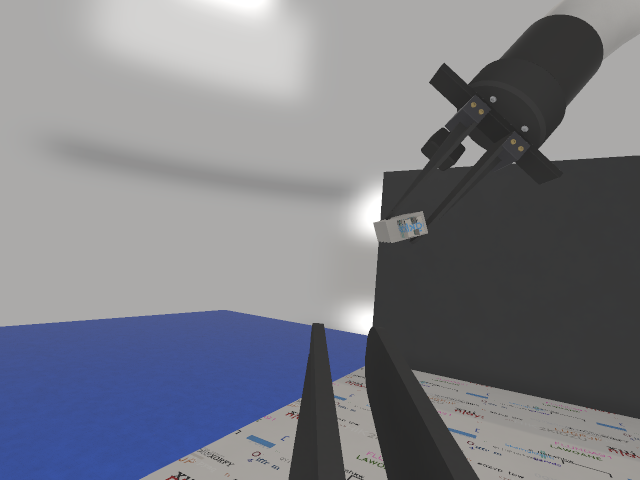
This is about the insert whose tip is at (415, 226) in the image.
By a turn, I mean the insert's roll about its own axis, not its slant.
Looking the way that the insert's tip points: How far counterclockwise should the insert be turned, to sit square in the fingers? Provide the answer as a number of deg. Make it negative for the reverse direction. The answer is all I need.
-32
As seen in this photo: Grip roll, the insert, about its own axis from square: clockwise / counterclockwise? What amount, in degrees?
Clockwise, 32°
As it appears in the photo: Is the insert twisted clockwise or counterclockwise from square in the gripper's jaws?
Clockwise
